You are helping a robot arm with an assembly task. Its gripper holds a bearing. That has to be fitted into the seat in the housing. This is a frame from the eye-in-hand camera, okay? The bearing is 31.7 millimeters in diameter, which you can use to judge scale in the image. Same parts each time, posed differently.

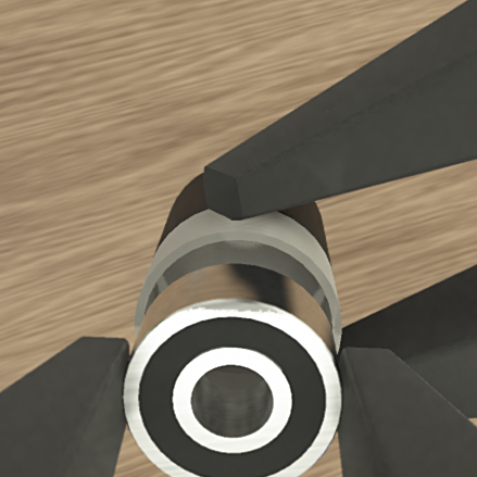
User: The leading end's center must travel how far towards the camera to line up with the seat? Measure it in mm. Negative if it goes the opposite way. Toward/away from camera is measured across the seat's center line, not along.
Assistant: 0.0
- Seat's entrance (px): (237, 328)
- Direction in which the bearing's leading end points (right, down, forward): [0.02, -0.29, 0.96]

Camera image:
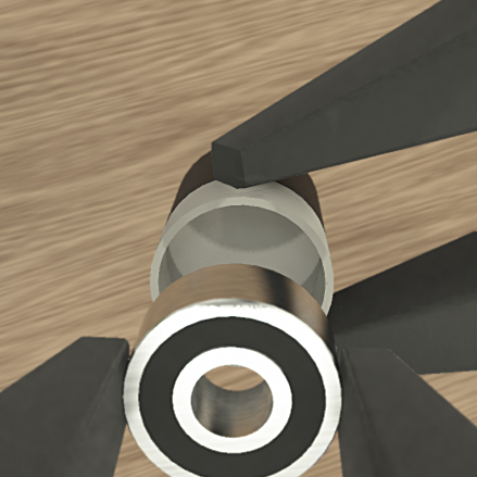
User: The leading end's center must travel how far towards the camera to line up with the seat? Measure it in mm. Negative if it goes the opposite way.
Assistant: 0.1
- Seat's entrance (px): (241, 284)
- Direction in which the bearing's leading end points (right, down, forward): [0.03, -0.29, 0.96]

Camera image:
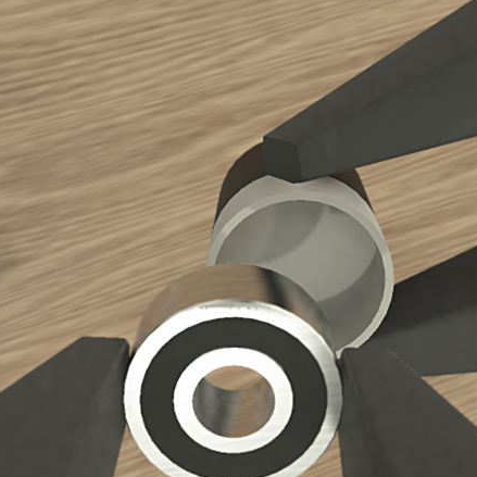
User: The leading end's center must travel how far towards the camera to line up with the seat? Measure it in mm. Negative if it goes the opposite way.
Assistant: 2.2
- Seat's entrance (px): (298, 282)
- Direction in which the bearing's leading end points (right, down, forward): [-0.02, -0.30, 0.96]

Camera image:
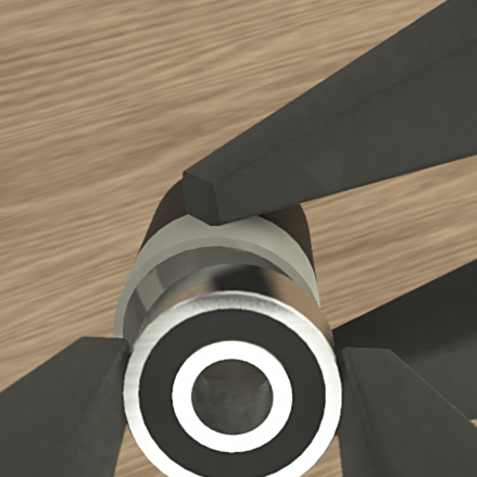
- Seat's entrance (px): (217, 335)
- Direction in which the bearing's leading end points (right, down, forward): [0.02, -0.21, 0.98]

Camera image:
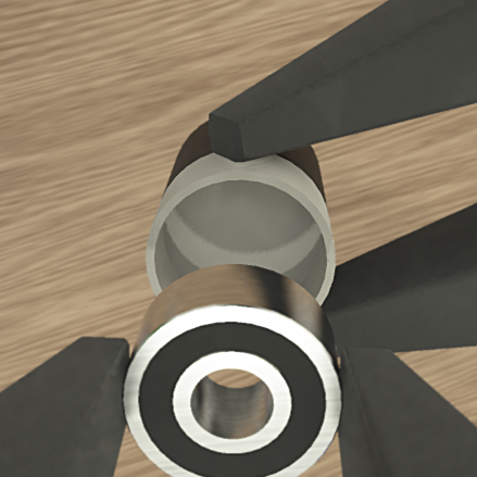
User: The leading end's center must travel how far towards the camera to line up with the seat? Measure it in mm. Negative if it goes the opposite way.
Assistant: 4.5
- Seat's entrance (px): (240, 261)
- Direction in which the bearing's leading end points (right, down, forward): [0.02, -0.34, 0.94]

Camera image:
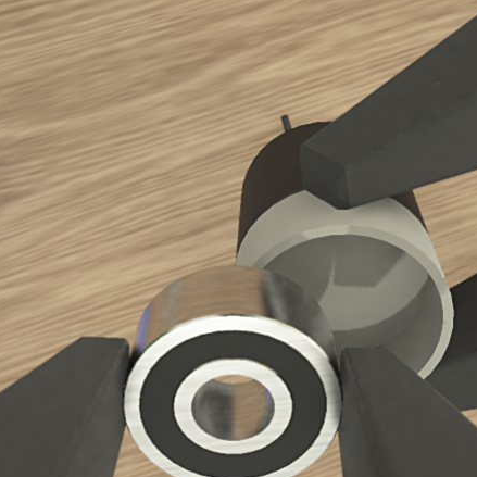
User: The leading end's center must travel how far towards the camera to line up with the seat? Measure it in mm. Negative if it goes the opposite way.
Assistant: 2.9
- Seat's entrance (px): (341, 323)
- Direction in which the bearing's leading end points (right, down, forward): [-0.01, -0.42, 0.91]
